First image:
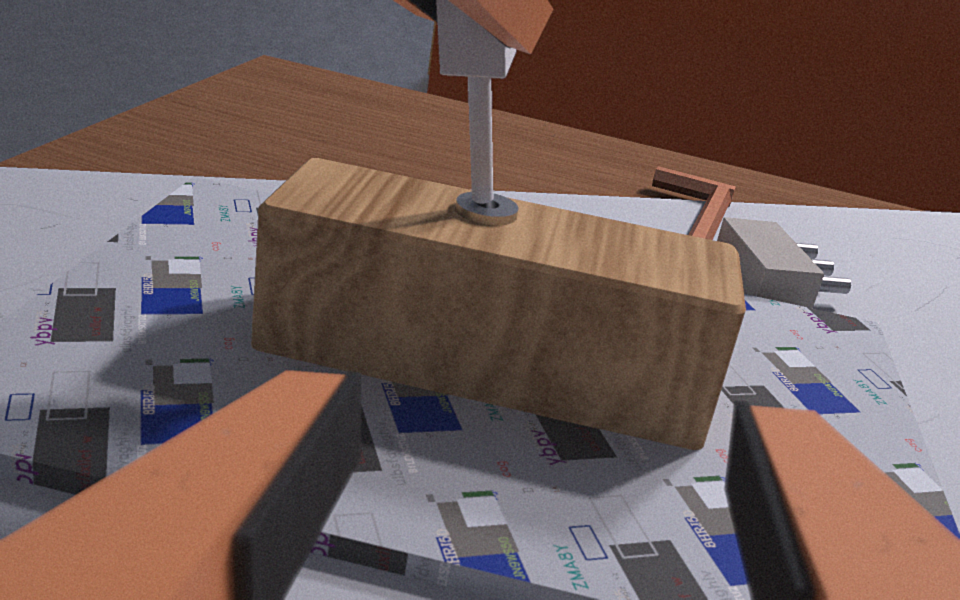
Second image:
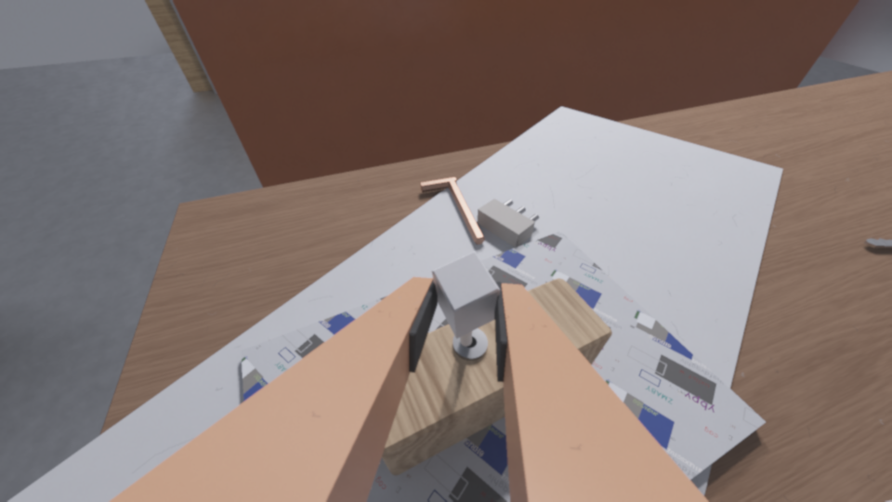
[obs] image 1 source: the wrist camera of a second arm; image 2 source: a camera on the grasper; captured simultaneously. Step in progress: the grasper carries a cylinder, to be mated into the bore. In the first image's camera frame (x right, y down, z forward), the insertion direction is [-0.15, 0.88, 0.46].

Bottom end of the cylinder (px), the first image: (482, 197)
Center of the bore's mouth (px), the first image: (487, 203)
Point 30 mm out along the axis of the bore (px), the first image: (509, 71)
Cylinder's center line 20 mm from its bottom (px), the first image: (480, 116)
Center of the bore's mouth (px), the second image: (470, 341)
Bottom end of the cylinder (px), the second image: (465, 340)
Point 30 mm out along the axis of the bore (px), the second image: (474, 297)
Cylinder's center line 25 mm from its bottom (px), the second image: (465, 319)
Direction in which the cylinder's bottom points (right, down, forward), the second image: [0.06, 0.52, 0.85]
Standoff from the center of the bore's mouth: 0.7 mm
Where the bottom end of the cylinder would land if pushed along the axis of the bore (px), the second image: (465, 341)
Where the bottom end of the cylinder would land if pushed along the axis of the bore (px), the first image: (482, 200)
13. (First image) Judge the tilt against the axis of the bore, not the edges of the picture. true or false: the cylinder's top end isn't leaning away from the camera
true
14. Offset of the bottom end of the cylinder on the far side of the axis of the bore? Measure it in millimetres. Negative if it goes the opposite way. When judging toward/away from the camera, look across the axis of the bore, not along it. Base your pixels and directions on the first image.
1.2
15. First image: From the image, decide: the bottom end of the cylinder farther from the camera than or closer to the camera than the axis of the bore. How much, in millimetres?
1.2 mm farther
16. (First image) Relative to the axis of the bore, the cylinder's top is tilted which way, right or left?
Left
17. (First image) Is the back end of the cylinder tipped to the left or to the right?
left
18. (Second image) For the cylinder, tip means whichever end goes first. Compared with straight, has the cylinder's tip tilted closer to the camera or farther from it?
Farther from the camera.
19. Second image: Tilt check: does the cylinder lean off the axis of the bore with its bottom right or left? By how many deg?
1 degree right
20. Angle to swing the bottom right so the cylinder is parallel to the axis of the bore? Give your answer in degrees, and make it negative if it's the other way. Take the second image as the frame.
-1
